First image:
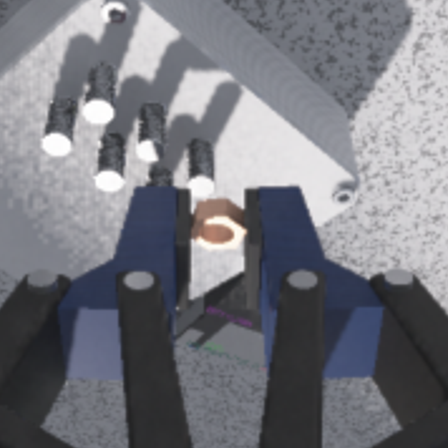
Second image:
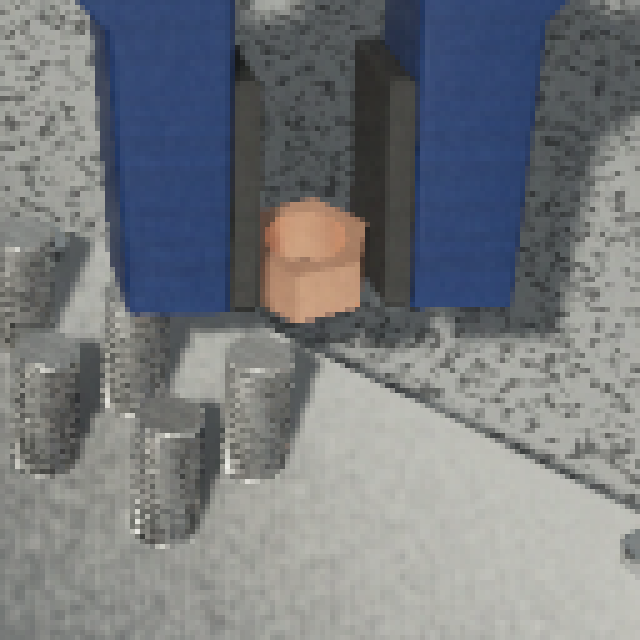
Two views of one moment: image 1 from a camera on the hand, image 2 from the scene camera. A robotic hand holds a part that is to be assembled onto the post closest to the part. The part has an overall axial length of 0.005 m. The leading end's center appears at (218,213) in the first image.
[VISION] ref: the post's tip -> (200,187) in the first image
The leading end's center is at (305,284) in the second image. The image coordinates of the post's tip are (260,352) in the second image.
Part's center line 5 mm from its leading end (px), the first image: (216,233)
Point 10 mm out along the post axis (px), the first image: (200,224)
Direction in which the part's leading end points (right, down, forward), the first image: [0.07, -0.64, 0.77]
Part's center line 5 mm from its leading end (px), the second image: (305,237)
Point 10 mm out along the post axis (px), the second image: (267,254)
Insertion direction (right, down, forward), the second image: [0.00, 0.87, 0.49]
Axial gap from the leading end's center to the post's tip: 6.9 mm
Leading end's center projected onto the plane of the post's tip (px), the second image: (299,352)
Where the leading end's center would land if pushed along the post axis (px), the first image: (217,187)
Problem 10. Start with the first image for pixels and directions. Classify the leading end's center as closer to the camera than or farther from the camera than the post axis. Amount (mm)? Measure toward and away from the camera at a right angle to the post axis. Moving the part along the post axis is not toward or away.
0.1 mm farther
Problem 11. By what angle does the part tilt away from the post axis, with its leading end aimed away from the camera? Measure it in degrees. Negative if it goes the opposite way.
-4
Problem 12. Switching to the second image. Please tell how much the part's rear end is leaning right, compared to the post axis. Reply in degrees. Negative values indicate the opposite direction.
-3
